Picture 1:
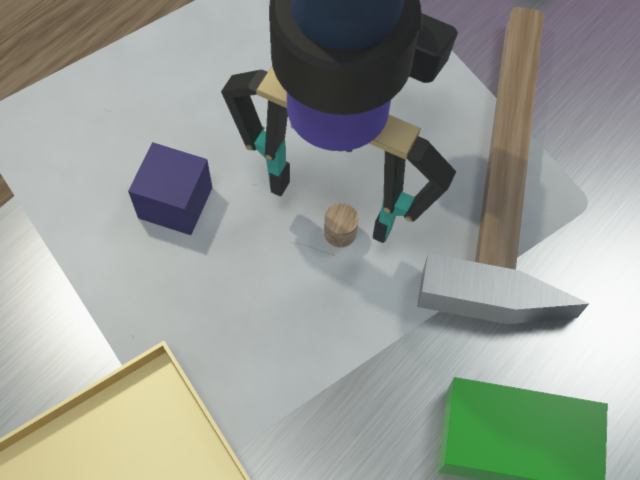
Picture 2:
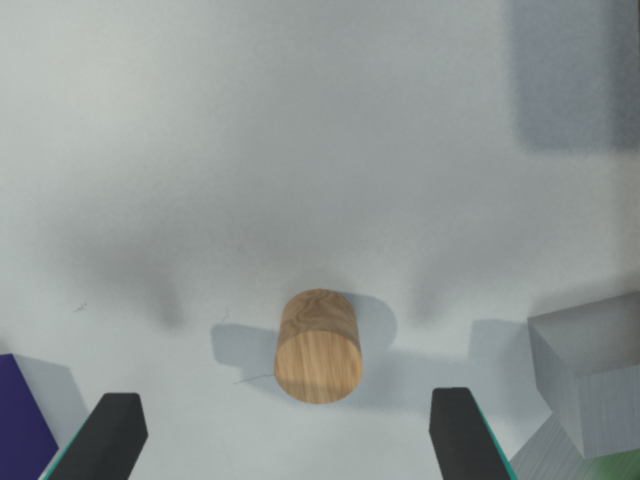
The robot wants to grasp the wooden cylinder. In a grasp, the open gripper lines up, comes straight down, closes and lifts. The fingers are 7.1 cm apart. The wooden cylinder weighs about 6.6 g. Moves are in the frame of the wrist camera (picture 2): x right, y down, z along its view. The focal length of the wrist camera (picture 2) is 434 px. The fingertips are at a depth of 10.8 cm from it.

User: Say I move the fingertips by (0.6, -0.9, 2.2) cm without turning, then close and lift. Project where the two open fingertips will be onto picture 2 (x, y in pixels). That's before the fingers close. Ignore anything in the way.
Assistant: (193, 356) and (430, 352)

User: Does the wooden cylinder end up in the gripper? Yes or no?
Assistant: Yes

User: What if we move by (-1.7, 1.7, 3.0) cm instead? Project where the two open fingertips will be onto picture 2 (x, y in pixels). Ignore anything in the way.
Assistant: (129, 428) and (352, 425)
